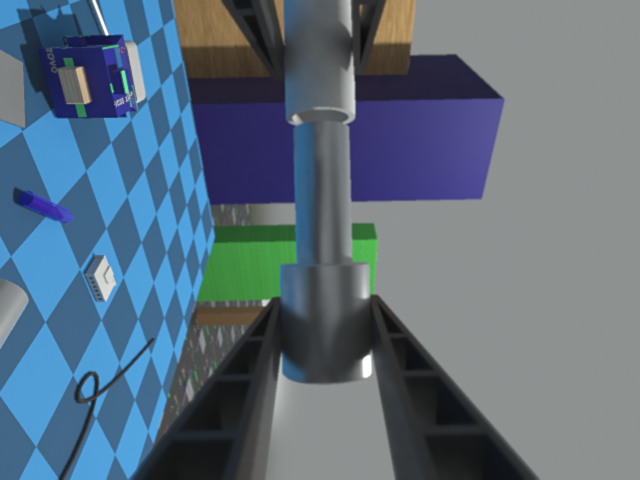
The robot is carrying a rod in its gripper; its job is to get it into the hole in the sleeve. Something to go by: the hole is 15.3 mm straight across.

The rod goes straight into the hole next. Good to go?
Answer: Yes. It's lined up and straight, so slide it straight in.
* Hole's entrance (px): (320, 118)
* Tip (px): (321, 129)
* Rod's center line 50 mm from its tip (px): (325, 314)
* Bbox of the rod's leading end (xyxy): [293, 120, 348, 136]
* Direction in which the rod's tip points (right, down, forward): [-0.02, -1.00, 0.03]
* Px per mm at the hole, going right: 3.7
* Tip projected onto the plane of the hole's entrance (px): (320, 118)
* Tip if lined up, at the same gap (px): (320, 129)
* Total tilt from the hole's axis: 0 degrees
